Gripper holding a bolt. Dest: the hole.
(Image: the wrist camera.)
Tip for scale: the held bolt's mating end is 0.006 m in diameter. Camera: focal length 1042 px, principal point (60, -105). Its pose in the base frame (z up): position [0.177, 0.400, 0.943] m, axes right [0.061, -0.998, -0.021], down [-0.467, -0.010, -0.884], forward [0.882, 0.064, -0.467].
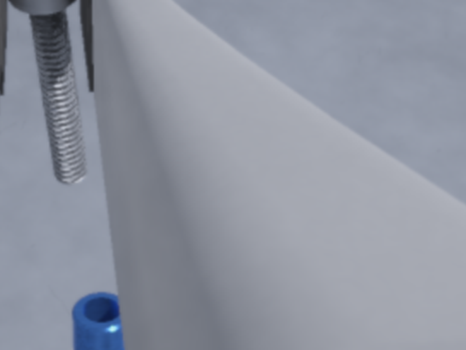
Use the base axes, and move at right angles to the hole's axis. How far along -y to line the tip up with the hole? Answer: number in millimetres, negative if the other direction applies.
5.0

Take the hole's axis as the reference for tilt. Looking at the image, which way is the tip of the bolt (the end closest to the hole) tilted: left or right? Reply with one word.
right

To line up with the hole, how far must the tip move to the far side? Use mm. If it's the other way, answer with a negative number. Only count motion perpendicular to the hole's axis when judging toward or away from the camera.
-7.0

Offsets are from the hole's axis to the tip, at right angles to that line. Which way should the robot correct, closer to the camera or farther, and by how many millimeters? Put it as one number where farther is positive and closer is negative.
-7.0 mm

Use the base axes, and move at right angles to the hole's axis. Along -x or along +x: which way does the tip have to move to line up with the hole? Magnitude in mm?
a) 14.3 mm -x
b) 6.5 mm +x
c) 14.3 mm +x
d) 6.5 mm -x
d

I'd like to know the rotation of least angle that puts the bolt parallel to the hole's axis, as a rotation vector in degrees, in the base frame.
[3, 17, -1]

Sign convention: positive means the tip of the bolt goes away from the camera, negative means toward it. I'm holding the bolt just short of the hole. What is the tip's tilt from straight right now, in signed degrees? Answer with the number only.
16

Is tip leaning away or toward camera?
away

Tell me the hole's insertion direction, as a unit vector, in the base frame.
[-0.20, -0.02, -0.98]

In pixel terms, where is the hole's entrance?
(101, 309)

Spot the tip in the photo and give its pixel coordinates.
(71, 172)

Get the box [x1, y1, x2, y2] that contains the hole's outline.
[82, 297, 120, 322]

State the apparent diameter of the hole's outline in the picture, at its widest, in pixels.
38

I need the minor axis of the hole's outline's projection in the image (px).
25

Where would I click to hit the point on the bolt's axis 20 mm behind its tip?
(58, 87)

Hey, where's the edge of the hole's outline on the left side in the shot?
(82, 310)

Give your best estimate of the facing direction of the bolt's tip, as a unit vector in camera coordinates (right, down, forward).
[0.11, 0.84, 0.53]

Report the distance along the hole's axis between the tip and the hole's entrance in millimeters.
22.4 mm

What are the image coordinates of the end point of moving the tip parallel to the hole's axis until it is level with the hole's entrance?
(74, 284)
